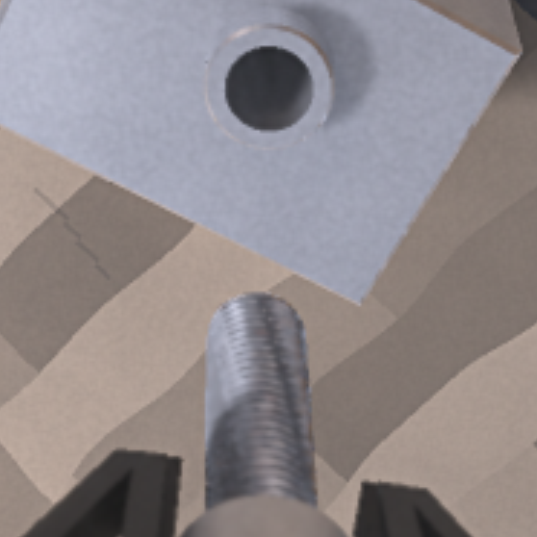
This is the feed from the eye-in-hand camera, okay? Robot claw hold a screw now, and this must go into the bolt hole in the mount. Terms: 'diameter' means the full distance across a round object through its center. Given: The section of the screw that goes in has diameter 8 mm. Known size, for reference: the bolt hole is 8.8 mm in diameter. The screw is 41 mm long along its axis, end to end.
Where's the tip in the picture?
(256, 334)
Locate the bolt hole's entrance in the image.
(269, 89)
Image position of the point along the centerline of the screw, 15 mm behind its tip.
(258, 428)
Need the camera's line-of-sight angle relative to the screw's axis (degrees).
27.1
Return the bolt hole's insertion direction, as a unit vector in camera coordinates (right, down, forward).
[0.02, -0.56, 0.83]
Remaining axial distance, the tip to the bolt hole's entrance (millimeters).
45.0 mm
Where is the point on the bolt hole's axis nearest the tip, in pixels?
(258, 298)
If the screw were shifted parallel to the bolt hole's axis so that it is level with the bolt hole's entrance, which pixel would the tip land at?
(266, 120)
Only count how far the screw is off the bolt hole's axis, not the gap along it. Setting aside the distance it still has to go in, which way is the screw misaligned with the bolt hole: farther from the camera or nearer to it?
Farther
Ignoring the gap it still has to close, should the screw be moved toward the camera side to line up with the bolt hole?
Yes
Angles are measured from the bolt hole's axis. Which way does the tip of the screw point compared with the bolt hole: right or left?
Left
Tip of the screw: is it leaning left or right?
Left.
